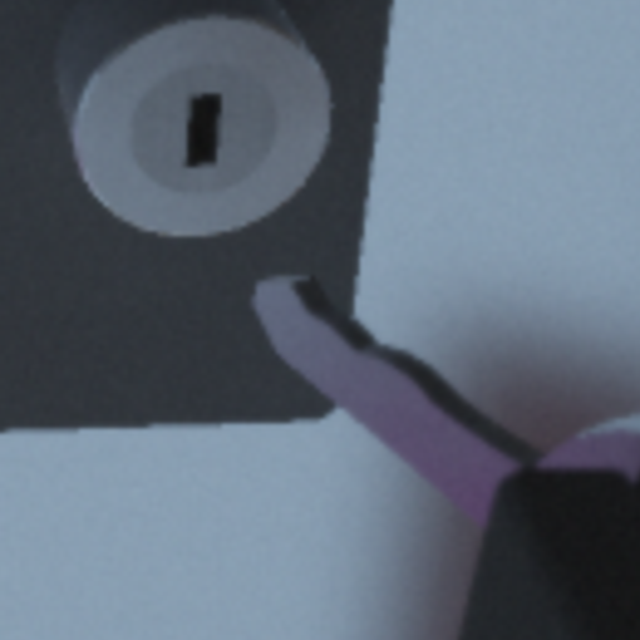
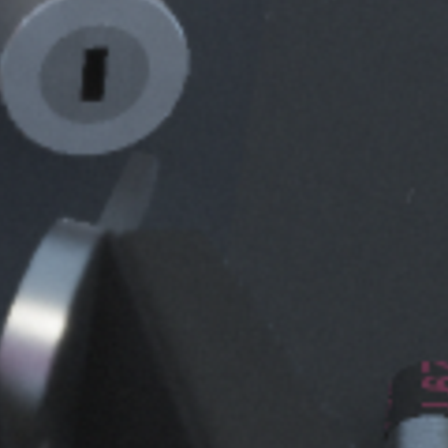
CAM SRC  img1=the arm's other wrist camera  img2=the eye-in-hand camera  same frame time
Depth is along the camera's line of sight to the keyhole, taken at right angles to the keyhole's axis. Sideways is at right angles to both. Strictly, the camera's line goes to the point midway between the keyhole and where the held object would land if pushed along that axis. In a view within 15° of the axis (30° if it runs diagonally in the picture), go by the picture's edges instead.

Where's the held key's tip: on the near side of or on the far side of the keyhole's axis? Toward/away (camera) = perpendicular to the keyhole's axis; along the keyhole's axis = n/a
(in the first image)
far side
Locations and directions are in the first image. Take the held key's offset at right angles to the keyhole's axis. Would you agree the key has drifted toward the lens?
No
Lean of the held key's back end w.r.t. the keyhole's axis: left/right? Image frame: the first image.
right
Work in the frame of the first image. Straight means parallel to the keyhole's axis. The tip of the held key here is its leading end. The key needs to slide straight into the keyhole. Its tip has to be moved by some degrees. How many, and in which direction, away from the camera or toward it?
13.1 degrees, away from the camera.
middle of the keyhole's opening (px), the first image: (203,130)
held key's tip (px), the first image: (266,290)
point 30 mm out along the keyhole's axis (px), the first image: (299,349)
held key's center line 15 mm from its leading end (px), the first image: (424,417)
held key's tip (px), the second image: (146,168)
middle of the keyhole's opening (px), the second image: (93,75)
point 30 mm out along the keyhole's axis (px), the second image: (169,226)
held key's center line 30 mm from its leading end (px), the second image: (64,351)
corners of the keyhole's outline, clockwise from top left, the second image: (84,48), (108,47), (103,101), (79,102)
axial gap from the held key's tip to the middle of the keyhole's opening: 21.8 mm
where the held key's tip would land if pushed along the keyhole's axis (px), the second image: (94,67)
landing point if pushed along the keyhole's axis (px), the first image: (202,141)
